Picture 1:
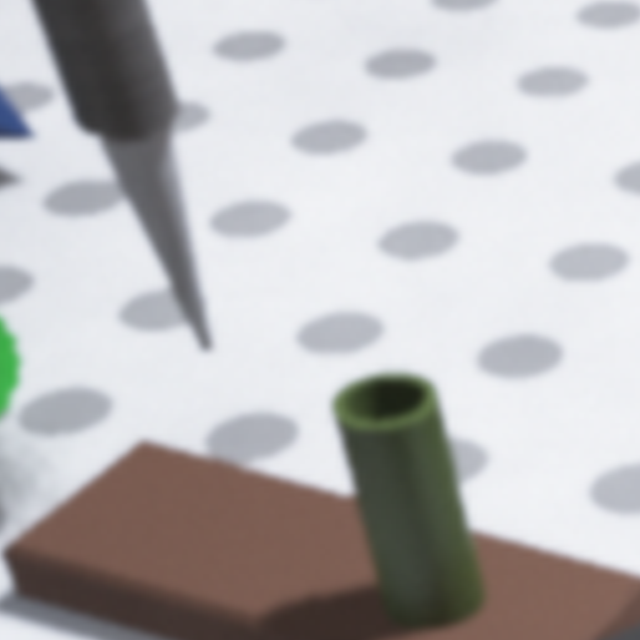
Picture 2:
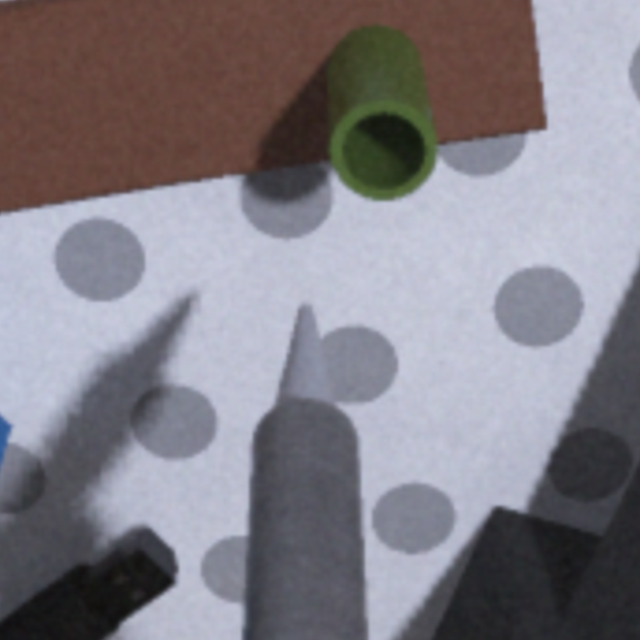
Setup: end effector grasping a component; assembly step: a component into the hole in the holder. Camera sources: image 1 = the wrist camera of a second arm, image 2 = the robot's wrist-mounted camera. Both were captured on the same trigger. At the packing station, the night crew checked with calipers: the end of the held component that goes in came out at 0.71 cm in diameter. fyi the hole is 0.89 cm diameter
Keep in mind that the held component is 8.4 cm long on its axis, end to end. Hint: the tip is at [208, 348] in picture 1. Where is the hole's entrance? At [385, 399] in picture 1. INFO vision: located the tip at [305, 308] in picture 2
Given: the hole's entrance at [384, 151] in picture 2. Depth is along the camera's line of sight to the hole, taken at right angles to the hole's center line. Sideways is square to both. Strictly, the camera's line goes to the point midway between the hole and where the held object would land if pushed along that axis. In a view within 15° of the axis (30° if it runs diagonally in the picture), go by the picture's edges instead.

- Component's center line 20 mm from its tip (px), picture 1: [149, 175]
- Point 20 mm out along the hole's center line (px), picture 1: [343, 236]
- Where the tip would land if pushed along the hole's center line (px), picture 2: [305, 266]
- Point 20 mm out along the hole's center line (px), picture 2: [391, 224]
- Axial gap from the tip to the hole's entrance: 10.7 mm
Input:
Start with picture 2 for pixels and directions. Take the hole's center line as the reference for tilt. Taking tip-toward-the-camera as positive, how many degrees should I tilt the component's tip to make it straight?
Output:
-2 degrees
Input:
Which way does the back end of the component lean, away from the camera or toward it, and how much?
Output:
Away from the camera, 2 degrees.
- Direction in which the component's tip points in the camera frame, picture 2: [0.00, -0.55, 0.84]
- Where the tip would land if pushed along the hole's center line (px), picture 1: [234, 434]
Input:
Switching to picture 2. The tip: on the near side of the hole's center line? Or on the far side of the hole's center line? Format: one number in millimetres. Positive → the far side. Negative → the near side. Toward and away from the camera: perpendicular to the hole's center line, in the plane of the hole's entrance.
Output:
13.1
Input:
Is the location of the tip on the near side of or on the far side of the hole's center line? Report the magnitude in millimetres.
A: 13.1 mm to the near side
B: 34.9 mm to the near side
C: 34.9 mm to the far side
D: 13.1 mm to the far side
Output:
D
